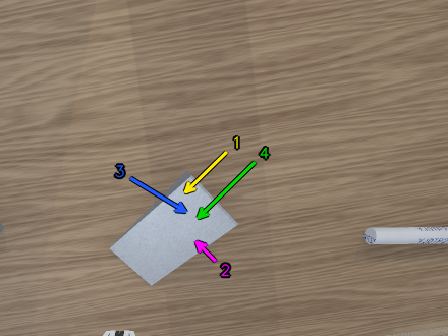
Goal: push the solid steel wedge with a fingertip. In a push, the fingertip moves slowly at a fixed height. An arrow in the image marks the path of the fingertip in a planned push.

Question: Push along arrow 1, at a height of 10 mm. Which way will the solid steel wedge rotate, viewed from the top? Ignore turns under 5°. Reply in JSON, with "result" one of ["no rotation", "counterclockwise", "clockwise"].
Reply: {"result": "counterclockwise"}
